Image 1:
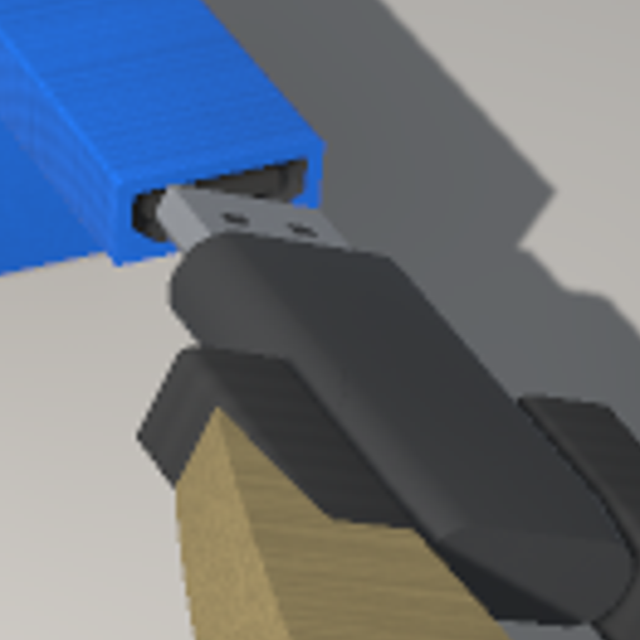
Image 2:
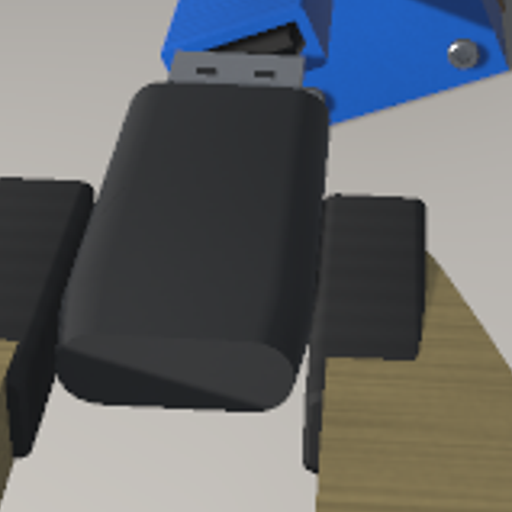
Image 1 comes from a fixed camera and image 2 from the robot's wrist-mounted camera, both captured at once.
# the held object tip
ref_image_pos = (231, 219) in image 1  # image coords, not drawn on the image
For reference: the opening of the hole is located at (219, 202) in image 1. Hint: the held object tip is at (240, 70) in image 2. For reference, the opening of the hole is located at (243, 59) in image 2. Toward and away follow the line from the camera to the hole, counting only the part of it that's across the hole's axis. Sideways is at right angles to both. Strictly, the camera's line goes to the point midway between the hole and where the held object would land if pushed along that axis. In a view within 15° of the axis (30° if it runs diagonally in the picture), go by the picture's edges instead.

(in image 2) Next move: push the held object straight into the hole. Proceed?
Not yet. Turn the held object 23° anticlockwise, as seen from its back end. Then push it straight in.
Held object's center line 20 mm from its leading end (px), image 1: (351, 367)
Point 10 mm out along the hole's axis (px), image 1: (277, 274)
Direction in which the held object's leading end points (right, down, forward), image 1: [-0.47, -0.54, 0.69]
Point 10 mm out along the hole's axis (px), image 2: (233, 108)
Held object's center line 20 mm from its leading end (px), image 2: (217, 178)
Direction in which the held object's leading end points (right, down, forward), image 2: [0.03, -0.44, 0.90]
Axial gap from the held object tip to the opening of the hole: 2.3 mm
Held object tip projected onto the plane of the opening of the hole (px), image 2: (242, 59)
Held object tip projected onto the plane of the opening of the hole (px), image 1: (218, 203)
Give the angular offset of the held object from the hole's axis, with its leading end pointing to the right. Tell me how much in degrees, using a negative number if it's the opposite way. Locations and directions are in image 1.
0
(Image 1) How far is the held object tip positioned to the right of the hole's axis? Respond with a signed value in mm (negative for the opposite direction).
-0.1
